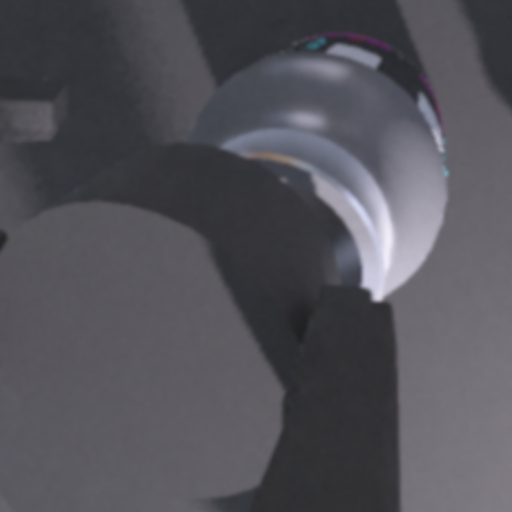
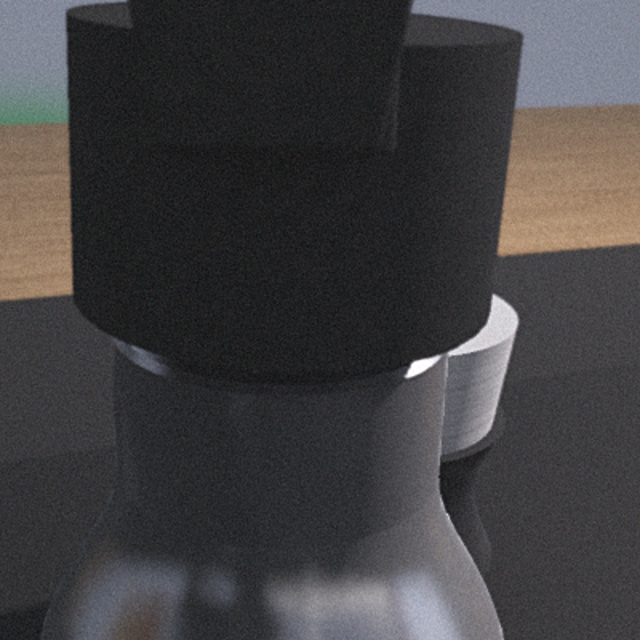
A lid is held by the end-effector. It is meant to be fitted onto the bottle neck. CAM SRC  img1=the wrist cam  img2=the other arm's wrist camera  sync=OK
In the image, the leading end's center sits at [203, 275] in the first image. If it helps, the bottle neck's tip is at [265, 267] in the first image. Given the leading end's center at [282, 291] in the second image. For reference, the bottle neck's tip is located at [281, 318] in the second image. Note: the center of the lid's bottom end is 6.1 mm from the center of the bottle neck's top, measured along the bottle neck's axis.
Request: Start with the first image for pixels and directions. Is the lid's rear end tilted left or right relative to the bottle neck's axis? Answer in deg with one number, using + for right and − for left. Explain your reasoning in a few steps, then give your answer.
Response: Leading end at [203, 275]
20 mm back along its center line: [157, 339]
If it were straight, that would be at [157, 336]
The difference has a component of 1.2 px left
At about 7.28 px/mm, that's 1.2 / 7.28 = 0.2 mm
Its rear end leans asin(0.2 / 20) = 1° that way, so its leading end points right
=> -1

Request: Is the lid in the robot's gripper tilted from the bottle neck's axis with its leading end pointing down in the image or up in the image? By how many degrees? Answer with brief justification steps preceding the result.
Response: Leading end at [203, 275]
20 mm back along its center line: [157, 339]
If it were straight, that would be at [157, 336]
The difference has a component of 2.9 px down in the image
At about 6.84 px/mm, that's 2.9 / 6.84 = 0.4 mm
Its rear end leans asin(0.4 / 20) = 1° that way, so its leading end points up in the image
=> Up, 1°

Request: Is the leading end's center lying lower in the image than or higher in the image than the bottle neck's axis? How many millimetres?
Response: Higher, 0.6 mm
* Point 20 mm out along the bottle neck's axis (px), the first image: [232, 325]
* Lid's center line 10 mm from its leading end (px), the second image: [287, 196]
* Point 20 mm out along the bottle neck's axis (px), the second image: [285, 141]
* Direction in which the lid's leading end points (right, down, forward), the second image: [-0.05, 0.94, 0.33]
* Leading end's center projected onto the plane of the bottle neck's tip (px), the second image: [281, 346]
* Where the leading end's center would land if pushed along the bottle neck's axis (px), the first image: [214, 260]
